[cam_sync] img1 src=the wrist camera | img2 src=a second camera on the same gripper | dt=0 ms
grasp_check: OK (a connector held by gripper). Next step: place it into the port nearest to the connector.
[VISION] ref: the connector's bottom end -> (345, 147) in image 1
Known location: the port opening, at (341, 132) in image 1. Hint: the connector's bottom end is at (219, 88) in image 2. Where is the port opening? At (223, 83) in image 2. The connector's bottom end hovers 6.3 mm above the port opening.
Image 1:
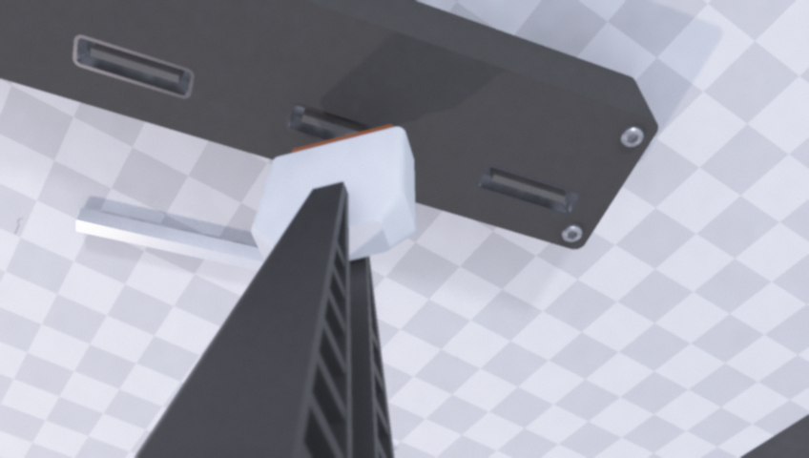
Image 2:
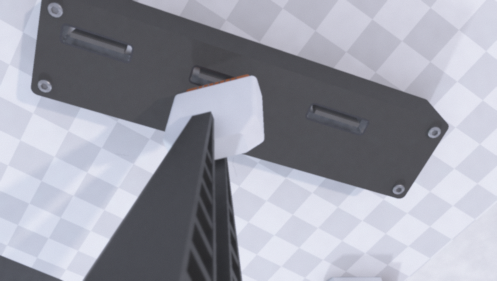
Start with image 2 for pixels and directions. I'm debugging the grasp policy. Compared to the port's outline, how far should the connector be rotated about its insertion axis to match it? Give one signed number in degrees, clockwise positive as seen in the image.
35°
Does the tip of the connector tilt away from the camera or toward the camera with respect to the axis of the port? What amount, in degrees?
toward, 4°
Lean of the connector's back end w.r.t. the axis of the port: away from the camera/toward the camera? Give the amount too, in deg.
away, 4°
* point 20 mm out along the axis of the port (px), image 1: (334, 177)
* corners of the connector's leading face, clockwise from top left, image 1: (290, 149), (392, 123), (400, 146), (299, 171)
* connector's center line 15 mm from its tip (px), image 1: (340, 179)
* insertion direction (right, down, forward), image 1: [0.02, -0.61, 0.80]
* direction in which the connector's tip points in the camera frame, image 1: [0.00, -0.55, 0.83]
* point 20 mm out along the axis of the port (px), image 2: (221, 105)
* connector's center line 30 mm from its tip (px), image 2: (214, 130)
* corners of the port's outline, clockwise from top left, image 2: (194, 66), (256, 86), (250, 100), (190, 81)
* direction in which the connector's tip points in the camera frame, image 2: [0.00, -0.55, 0.83]
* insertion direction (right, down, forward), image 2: [-0.02, -0.50, 0.87]
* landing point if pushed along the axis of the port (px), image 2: (219, 82)
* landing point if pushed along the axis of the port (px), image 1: (347, 134)
